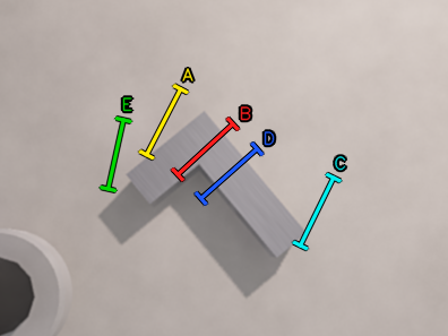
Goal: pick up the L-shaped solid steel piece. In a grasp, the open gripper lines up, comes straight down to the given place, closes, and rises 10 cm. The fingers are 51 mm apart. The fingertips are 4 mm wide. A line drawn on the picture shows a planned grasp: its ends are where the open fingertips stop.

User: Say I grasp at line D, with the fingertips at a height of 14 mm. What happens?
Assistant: It's held firmly, and lifts cleanly.
